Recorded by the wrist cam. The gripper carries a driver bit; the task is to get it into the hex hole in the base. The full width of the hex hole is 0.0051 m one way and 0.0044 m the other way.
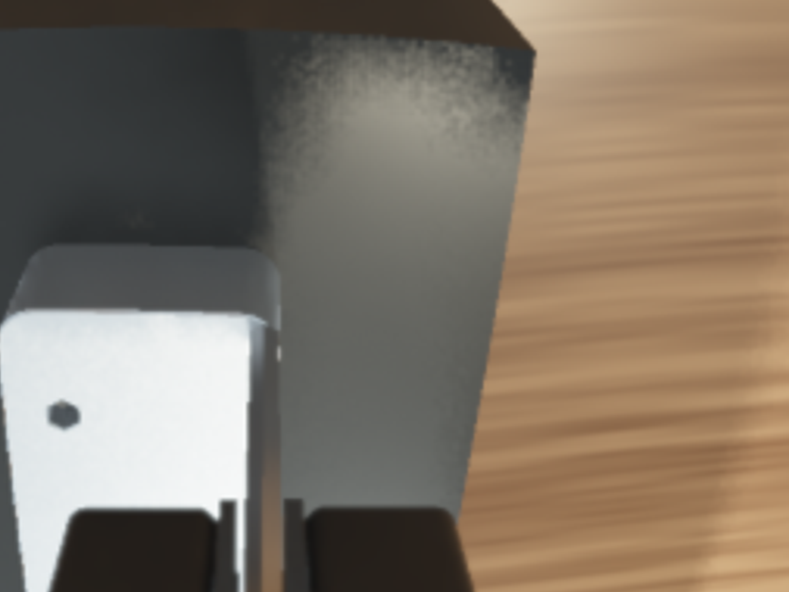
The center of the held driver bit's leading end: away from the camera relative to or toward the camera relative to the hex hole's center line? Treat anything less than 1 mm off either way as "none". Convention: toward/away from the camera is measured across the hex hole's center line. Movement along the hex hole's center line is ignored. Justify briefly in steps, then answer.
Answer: Leading end at (264,337), hex hole at (63,415)
Gap along the axis ≈ 0.2 mm
Pushed straight in, it lands at (264,336)
Its miss has a component of 109.3 px toward the camera
Scale that way ≈ 6.24 px/mm
Offset = 109.3 / 6.24 = 17.5 mm
=> toward

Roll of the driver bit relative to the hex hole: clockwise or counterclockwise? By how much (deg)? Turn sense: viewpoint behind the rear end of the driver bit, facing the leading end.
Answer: Hard to tell from this view: somewhere between 22 degrees clockwise and 6 degrees counterclockwise. A closer look or another angle would help.

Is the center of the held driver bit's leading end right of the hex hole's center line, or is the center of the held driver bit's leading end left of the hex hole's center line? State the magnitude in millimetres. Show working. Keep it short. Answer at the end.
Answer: Leading end at (264,337), hex hole at (63,415)
Gap along the axis ≈ 0.2 mm
Pushed straight in, it lands at (264,336)
Its miss has a component of 186.0 px right
Scale that way ≈ 7.34 px/mm
Offset = 186.0 / 7.34 = 25.3 mm
=> right, 25.3 mm

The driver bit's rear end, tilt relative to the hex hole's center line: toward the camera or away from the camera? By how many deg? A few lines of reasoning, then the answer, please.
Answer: Leading end at (264,337)
50 mm back along its center line: (262,570)
If it were straight, that would be at (260,587)
The difference has a component of 16.7 px toward the camera
At about 7.89 px/mm, that's 16.7 / 7.89 = 2.1 mm
Its rear end leans asin(2.1 / 50) = 2° that way, so its leading end points away from the camera
=> toward, 2 degrees
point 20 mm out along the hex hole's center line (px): (39,501)
